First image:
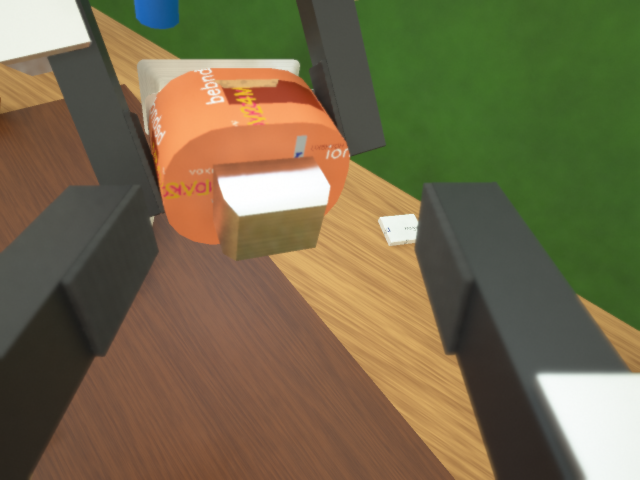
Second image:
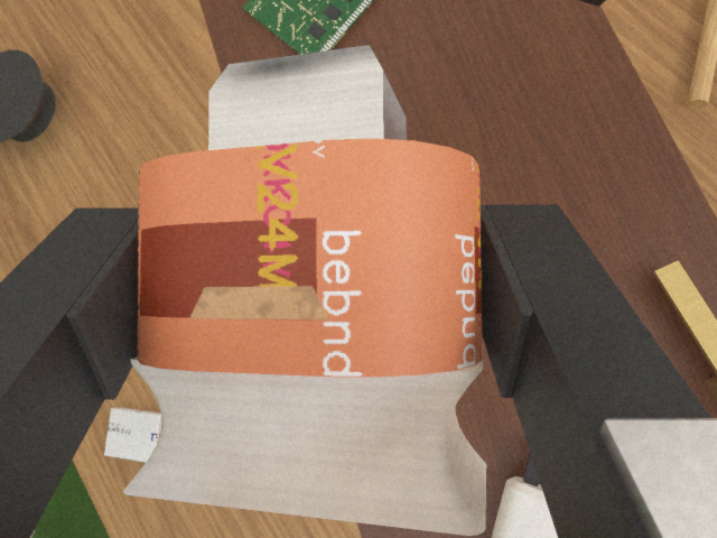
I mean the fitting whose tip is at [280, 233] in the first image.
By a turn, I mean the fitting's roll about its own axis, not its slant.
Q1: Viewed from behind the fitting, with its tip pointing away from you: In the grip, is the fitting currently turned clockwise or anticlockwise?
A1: Anticlockwise
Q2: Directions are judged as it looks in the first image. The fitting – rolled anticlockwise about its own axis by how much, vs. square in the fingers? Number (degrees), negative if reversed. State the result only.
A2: -14
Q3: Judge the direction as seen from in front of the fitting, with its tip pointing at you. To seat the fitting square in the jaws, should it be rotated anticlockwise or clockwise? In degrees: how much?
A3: Anticlockwise, 14 deg
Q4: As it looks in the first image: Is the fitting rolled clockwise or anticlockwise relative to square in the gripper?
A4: Clockwise
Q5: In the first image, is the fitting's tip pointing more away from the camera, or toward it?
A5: Toward
